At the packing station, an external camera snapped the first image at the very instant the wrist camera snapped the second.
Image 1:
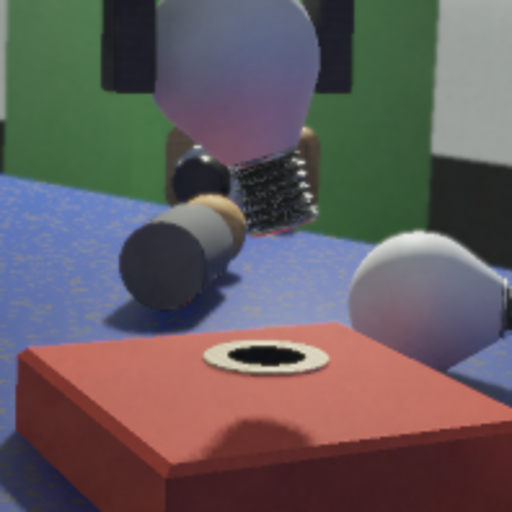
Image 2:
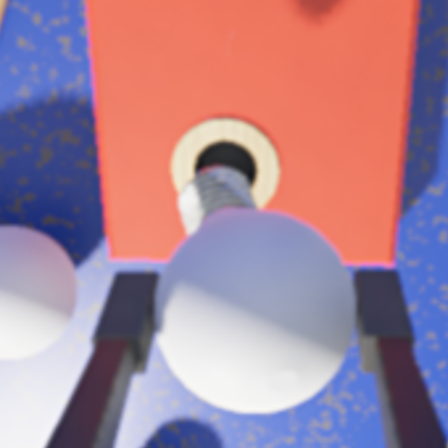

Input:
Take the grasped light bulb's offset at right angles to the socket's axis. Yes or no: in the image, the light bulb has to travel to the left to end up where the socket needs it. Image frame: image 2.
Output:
No

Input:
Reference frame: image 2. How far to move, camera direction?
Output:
5.4 mm away from the camera.

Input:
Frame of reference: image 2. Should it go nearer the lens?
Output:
No

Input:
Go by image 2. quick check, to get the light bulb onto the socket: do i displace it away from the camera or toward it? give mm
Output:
away from the camera, 5.4 mm

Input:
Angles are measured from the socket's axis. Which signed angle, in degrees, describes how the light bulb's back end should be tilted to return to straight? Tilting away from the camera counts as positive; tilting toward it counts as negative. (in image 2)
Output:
-8.5°

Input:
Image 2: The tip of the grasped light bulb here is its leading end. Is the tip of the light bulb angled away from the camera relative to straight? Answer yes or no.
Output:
no

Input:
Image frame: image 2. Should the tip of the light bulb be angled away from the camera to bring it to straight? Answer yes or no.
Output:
yes

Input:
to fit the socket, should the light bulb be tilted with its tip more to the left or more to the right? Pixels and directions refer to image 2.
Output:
right

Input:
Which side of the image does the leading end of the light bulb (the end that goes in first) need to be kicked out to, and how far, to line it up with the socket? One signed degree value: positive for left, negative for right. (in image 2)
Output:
-17.9°

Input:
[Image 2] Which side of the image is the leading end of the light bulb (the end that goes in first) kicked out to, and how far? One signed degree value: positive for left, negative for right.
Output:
17.9°
